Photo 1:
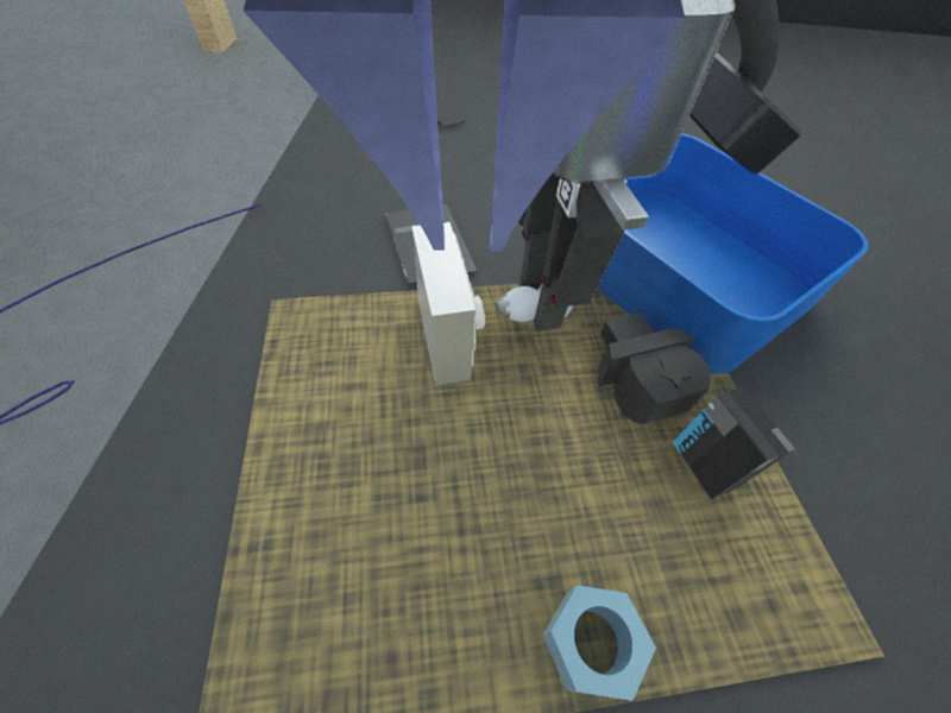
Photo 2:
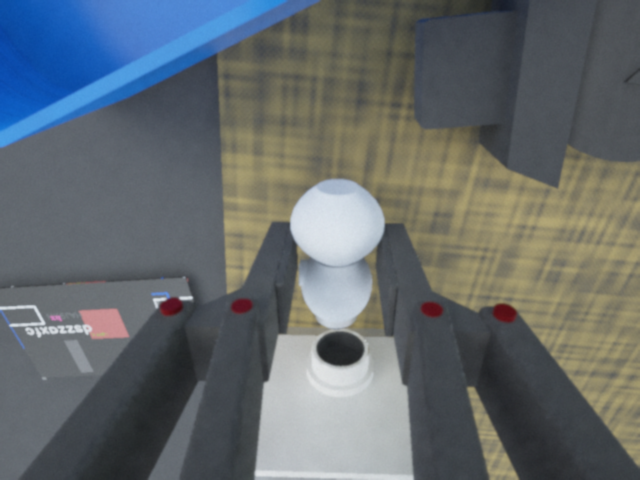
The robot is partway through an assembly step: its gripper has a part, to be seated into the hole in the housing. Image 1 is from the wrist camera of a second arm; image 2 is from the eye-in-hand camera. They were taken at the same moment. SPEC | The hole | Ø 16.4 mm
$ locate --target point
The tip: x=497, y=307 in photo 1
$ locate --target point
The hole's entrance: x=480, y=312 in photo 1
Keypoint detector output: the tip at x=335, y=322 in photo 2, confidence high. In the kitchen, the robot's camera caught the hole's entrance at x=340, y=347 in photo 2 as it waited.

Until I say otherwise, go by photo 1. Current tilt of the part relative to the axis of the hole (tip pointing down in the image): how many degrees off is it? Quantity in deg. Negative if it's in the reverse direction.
0

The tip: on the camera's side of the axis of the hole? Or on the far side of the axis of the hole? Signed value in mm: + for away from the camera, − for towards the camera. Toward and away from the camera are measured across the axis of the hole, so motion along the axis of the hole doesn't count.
1.1

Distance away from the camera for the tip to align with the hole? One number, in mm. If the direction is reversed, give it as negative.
-1.1
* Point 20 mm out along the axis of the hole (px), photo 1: x=510, y=307
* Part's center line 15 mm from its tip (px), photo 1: x=519, y=304
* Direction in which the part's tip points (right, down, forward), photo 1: [-0.97, 0.15, -0.17]
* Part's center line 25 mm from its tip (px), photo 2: x=336, y=262
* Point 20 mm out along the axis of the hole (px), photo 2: x=341, y=304
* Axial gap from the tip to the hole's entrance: 11.7 mm
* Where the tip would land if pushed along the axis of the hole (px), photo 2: x=335, y=347
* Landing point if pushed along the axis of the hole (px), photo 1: x=480, y=310
